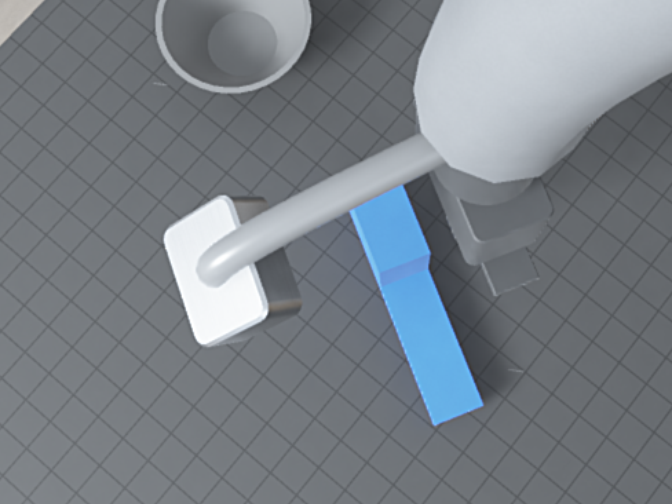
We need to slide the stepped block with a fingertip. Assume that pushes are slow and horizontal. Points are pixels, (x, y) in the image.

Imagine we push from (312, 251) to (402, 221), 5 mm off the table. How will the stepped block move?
It slides, and turns clockwise by about 15° (seen from above).

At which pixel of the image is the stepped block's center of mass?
(398, 259)

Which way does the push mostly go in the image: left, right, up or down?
right
